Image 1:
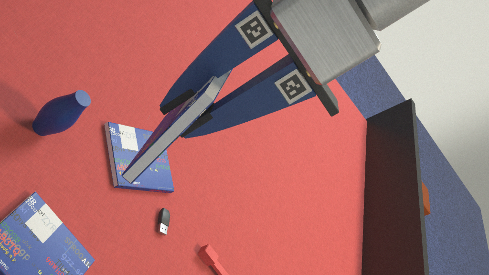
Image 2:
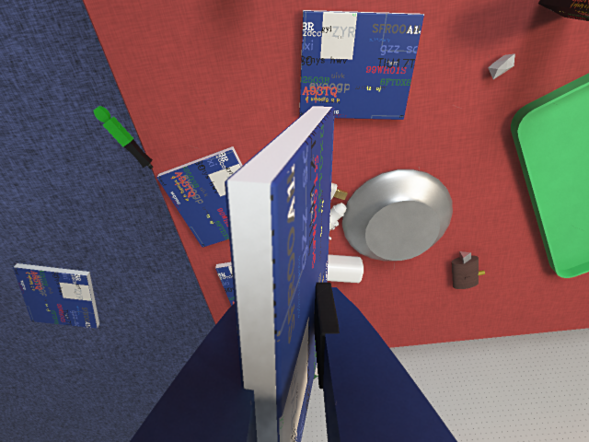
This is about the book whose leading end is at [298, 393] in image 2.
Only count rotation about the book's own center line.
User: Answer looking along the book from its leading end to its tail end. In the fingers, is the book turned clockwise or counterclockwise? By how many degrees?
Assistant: Counterclockwise, 12°

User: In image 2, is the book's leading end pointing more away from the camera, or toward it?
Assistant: Away
